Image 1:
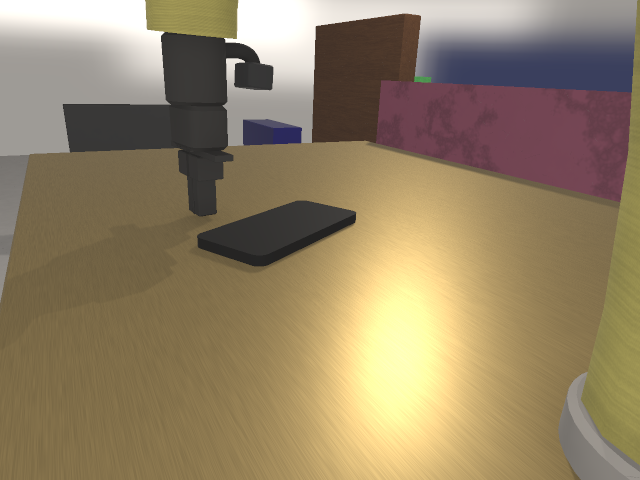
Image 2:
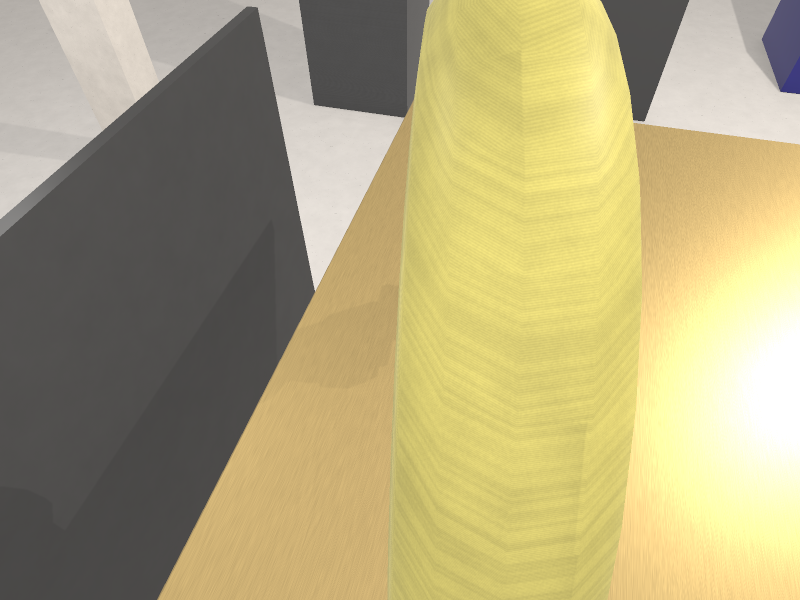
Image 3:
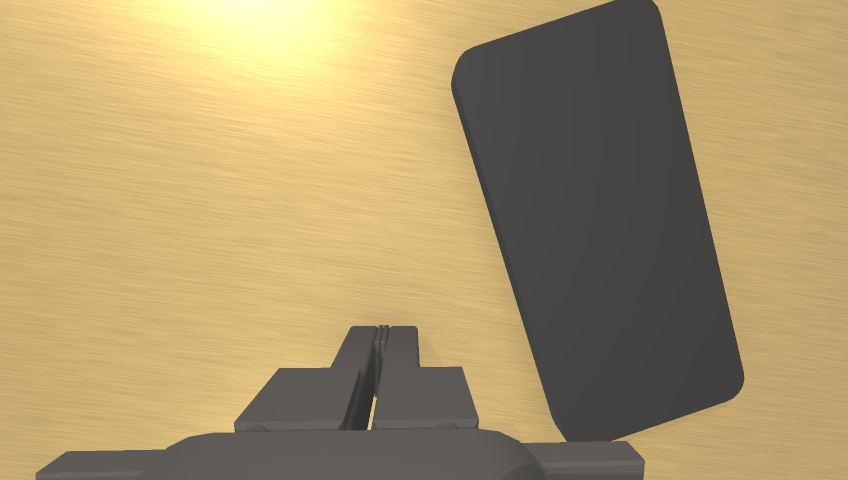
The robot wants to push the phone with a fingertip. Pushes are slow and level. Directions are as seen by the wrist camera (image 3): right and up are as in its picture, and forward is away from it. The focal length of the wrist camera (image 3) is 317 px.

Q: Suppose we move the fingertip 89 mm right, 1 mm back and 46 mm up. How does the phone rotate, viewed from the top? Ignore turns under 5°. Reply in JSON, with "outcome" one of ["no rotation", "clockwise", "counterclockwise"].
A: {"outcome": "no rotation"}

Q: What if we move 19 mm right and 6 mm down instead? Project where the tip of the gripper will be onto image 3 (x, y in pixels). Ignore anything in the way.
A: (431, 364)
